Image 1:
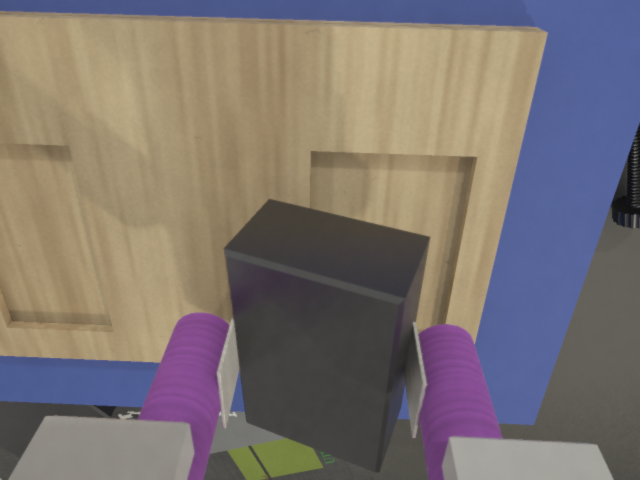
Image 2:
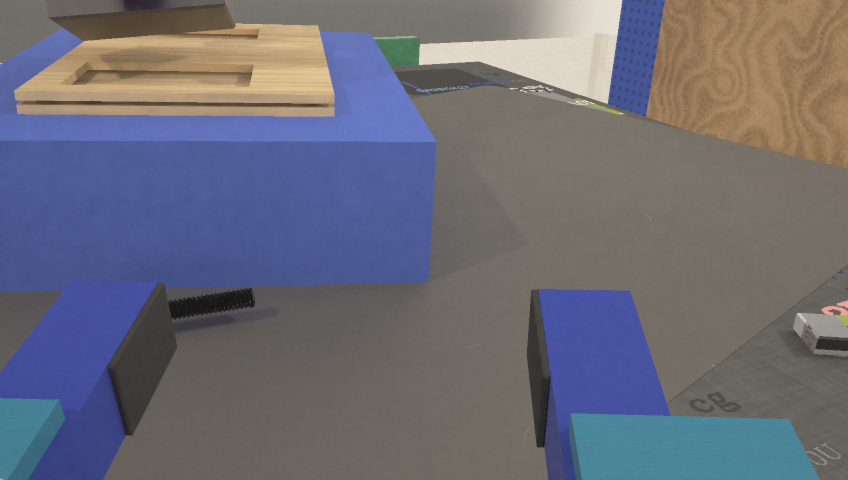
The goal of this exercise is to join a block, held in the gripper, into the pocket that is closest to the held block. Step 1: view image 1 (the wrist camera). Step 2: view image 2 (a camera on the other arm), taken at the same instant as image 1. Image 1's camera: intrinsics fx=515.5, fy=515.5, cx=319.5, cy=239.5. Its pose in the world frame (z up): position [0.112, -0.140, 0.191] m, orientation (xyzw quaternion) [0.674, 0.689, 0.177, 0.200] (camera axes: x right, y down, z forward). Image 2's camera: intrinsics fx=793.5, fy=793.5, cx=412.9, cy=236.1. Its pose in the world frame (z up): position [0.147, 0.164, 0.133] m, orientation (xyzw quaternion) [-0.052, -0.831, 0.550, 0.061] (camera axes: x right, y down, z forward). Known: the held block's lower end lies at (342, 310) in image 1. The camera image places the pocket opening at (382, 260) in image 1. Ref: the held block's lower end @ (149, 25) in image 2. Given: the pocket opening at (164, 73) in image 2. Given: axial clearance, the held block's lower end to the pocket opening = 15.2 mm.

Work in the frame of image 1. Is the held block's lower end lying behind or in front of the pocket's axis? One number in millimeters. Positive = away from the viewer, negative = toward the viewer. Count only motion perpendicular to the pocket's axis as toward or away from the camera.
+4.2
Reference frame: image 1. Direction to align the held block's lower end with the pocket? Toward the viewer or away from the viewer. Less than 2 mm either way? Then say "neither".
Toward
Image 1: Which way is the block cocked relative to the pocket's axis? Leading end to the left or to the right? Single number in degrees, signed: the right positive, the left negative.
+21
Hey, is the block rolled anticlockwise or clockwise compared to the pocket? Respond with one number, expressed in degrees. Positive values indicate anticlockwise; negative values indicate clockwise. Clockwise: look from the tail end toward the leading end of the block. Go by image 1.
-1
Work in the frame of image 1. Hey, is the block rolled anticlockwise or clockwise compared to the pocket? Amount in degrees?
1° clockwise
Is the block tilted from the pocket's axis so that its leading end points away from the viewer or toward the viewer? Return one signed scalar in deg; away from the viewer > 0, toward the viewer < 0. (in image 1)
-4
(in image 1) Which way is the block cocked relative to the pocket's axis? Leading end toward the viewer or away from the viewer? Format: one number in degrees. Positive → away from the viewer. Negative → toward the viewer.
-4
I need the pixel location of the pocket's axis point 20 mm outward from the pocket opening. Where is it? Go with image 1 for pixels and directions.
(388, 306)
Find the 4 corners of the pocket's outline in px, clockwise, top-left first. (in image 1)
(310, 151), (477, 156), (440, 347), (307, 342)
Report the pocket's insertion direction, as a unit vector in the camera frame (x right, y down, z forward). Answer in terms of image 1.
[0.04, -0.51, 0.86]
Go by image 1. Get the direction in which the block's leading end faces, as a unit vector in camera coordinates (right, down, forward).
[0.38, -0.55, 0.74]
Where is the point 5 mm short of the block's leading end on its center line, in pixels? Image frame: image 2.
(147, 10)
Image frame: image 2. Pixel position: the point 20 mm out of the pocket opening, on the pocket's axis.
(159, 15)
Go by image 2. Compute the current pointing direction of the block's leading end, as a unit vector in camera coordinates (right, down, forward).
[0.11, 0.99, 0.06]
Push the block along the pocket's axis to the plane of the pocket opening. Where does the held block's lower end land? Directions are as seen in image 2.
(153, 67)
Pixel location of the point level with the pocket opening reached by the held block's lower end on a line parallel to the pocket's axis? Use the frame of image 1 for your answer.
(342, 275)
